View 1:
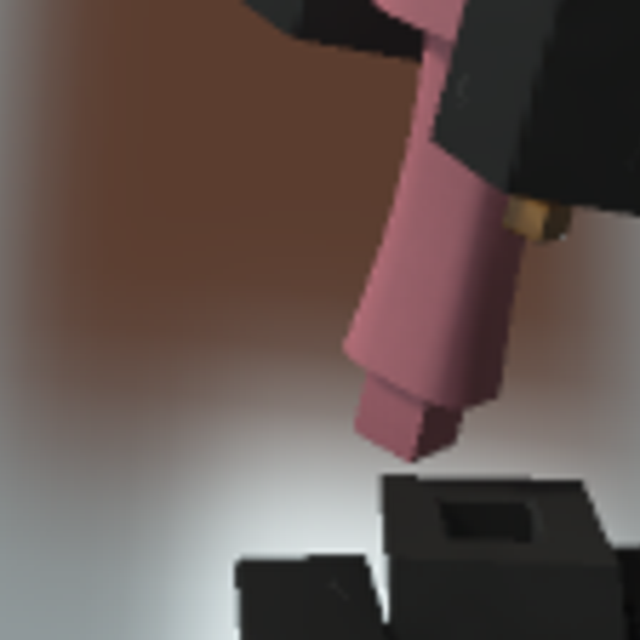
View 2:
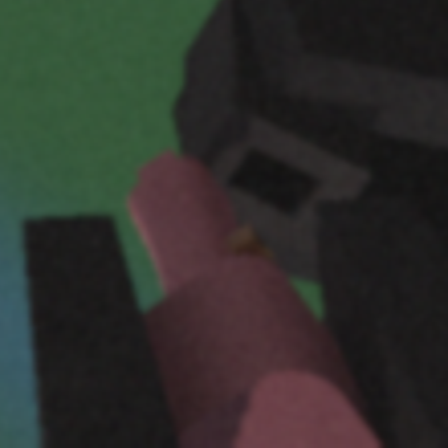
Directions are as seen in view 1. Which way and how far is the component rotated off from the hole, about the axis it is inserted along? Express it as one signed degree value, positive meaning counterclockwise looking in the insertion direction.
-30°
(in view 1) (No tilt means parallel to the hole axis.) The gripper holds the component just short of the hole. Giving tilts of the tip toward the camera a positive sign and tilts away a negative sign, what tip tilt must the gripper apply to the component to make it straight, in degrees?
+5°
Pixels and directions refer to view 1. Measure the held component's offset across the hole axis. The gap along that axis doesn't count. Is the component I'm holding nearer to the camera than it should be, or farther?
It's farther than it should be.
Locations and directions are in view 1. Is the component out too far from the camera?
Yes
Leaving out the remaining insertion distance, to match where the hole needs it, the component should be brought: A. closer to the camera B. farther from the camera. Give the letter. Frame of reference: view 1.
A
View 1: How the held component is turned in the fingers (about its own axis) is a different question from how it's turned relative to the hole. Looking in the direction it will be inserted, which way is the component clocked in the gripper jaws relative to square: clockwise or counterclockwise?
Counterclockwise
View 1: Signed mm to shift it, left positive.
-5.6 mm
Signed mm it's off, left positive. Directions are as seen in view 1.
5.6 mm
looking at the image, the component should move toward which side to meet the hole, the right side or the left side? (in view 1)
the right side
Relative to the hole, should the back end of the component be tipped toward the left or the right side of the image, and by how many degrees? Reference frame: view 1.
Toward the left side, 18 degrees
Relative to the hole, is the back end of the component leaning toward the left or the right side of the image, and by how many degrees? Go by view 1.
Toward the right side, 18 degrees
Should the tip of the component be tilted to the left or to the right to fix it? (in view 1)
The tip should be tilted to the right.
